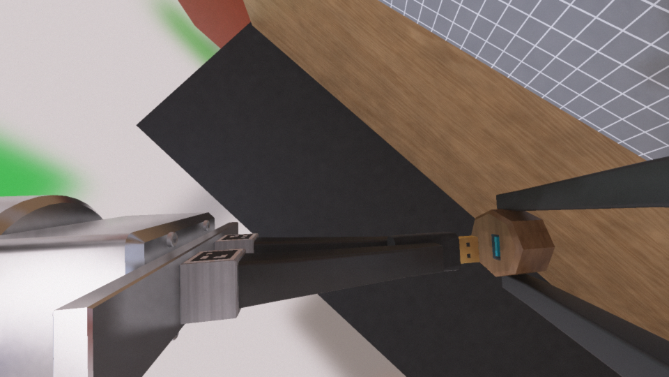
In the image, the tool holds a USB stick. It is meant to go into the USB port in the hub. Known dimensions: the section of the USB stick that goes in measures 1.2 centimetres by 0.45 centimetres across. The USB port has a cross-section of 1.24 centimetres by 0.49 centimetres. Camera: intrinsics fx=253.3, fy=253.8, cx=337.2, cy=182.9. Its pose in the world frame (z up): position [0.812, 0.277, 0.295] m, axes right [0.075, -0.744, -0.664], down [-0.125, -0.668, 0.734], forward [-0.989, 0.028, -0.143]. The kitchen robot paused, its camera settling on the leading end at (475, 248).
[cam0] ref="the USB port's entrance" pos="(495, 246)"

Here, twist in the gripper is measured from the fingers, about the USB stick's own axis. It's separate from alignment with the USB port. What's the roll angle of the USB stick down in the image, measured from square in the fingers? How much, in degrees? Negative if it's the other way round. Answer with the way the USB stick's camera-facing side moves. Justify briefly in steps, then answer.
Across its leading end, its midline runs from (475, 236) to (476, 261)
Square in the fingers, that would run from (475, 236) to (476, 260)
So it's rolled about 2° up in the image
Final answer: -2

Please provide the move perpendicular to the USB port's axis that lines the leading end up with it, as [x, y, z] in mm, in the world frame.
[0.0, 0.0, 0.0]

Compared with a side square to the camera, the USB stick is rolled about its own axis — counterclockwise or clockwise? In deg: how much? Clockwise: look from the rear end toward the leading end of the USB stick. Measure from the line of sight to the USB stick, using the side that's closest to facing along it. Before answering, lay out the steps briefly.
Across its leading end, its midline runs from (475, 236) to (476, 261)
Square to the camera, that would run from (473, 236) to (478, 261)
So it's rolled about 14° clockwise
Final answer: 14° clockwise

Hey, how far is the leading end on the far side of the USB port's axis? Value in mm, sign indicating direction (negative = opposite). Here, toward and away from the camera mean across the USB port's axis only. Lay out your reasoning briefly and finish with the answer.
Leading end at (475, 248), USB port at (495, 246)
Gap along the axis ≈ 11.2 mm
Pushed straight in, it lands at (495, 246)
Its miss has a component of 0.0 px away from the camera
Scale that way ≈ 1.5 px/mm
Offset = 0.0 / 1.5 = 0.0 mm
Final answer: 0.0

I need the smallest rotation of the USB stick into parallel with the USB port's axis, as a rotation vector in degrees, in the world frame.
[0, 0, 0]
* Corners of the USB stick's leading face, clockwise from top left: (471, 235), (478, 236), (479, 262), (473, 259)
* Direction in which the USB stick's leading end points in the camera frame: [0.99, -0.03, 0.17]
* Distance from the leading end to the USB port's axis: 0.0 mm
